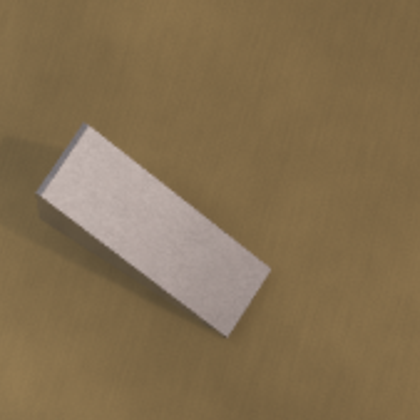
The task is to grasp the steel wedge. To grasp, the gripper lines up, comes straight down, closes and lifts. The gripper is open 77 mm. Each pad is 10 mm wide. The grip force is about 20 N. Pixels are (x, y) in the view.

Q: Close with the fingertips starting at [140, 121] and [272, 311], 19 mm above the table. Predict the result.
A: A finger catches its edge, and pushes it aside.
